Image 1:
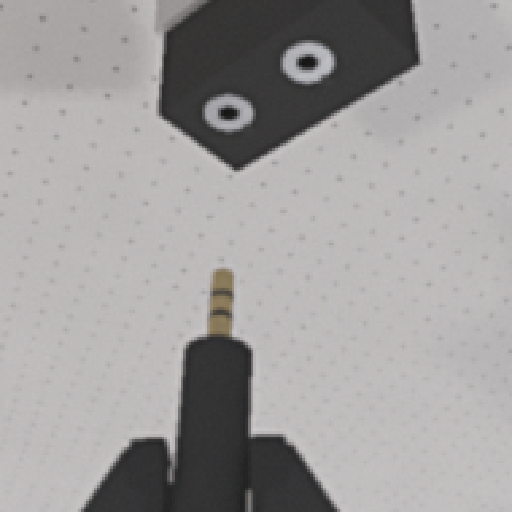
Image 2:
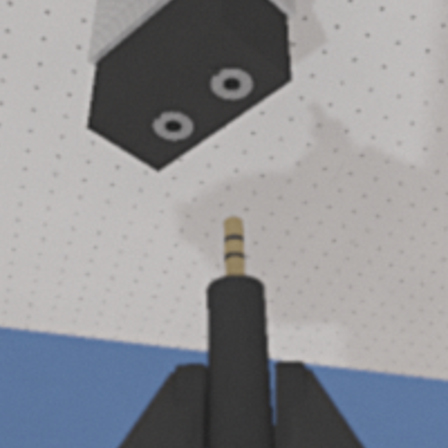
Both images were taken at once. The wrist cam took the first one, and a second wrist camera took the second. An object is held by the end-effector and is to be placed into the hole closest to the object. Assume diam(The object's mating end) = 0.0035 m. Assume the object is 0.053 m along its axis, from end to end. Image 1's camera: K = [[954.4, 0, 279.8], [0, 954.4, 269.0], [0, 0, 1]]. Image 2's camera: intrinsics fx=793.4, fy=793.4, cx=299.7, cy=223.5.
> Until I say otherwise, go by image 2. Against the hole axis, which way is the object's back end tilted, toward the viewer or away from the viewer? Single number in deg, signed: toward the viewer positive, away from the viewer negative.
-2
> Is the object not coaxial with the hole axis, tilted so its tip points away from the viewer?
No
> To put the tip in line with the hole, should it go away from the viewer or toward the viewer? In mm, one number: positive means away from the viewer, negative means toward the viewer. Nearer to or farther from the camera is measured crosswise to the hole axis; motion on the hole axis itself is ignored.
-0.9
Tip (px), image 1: (223, 273)
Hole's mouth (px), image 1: (228, 113)
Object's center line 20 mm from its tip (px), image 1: (216, 391)
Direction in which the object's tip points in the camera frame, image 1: [0.01, -0.79, 0.61]
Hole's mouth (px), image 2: (231, 84)
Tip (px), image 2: (233, 220)
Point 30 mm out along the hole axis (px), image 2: (232, 201)
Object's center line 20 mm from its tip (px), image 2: (237, 321)
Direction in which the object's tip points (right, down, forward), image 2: [-0.08, -0.82, 0.57]
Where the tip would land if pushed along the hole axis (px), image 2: (232, 87)
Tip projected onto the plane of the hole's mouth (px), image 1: (228, 109)
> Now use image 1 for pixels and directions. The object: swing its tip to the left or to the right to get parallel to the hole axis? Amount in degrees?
Left, 1°
